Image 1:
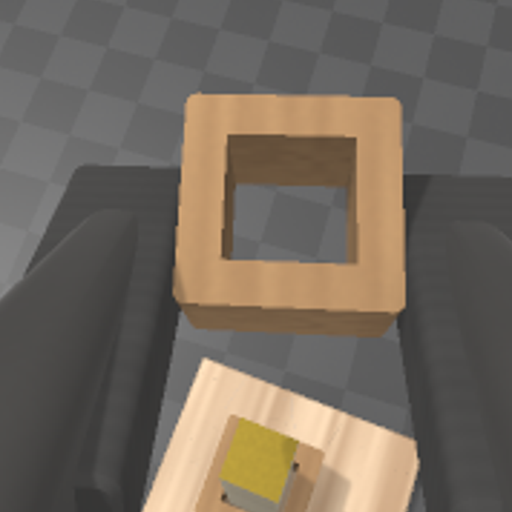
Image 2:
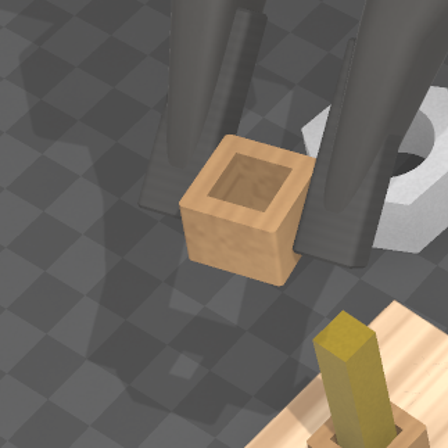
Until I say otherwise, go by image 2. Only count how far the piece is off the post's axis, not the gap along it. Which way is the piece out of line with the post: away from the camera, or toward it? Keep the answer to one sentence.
It is out of line toward the camera.

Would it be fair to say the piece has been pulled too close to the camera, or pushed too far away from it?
pulled

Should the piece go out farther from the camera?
Yes

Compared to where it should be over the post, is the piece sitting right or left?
left

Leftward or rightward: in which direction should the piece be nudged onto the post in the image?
Rightward

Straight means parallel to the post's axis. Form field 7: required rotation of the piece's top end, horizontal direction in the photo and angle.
Left, 4°

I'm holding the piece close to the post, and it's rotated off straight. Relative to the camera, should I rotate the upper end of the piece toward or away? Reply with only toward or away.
toward

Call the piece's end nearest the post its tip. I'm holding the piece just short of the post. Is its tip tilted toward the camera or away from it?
Toward the camera.

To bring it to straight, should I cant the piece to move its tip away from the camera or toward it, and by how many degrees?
Tip away from the camera, 4°

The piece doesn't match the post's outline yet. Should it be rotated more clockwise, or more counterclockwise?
It should be rotated more clockwise.

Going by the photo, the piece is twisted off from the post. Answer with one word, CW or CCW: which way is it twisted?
CCW
